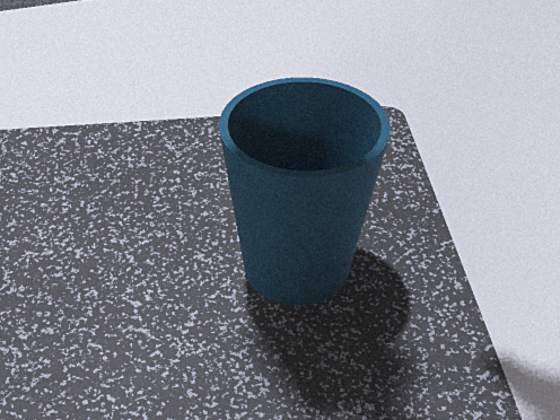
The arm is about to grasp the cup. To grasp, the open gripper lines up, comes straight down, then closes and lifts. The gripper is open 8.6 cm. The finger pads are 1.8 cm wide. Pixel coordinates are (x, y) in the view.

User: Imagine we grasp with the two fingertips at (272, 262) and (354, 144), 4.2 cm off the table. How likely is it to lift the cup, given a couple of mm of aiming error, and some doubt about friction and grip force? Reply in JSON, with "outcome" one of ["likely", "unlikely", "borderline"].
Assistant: {"outcome": "likely"}
